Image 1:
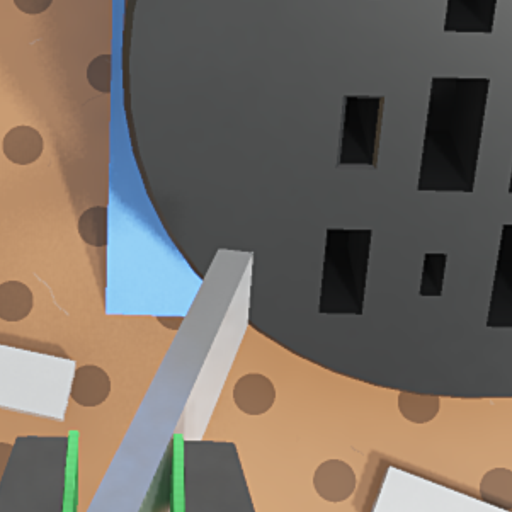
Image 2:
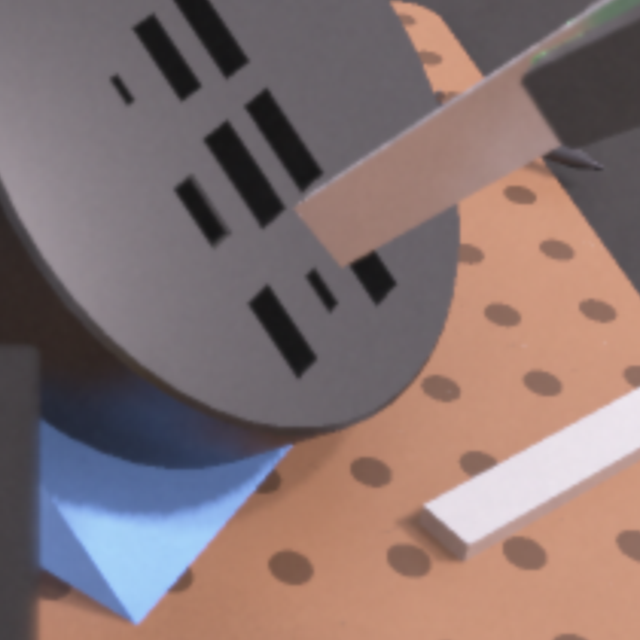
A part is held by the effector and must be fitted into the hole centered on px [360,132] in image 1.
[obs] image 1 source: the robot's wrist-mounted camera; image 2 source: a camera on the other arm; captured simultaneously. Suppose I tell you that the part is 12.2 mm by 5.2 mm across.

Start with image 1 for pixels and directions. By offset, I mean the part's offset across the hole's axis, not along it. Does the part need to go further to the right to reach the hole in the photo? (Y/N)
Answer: Y
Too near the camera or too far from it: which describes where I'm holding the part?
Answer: Too far from it.
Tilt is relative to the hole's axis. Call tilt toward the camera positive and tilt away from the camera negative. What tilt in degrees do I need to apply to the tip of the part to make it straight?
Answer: +11°
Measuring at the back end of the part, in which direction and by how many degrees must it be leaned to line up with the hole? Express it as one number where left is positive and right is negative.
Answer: -10°
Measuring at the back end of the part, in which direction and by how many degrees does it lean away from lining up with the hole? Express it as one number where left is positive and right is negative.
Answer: +10°
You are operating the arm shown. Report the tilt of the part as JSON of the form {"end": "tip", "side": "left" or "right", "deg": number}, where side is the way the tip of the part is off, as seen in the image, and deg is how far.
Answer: {"end": "tip", "side": "right", "deg": 10}
